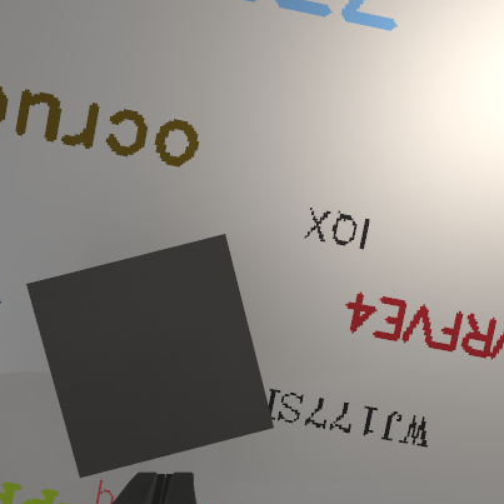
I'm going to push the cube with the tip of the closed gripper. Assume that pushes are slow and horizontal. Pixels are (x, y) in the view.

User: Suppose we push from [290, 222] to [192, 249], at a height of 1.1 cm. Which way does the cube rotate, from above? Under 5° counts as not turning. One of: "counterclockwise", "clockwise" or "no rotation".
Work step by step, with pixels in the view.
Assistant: In the view, it goes mostly left.
The center of mass is at [160, 339]. Projected to the push's height, it's at [164, 333].
The push's line passes above the center of mass.
Pushing left, above the center of mass, turns it counterclockwise.
Answer: counterclockwise
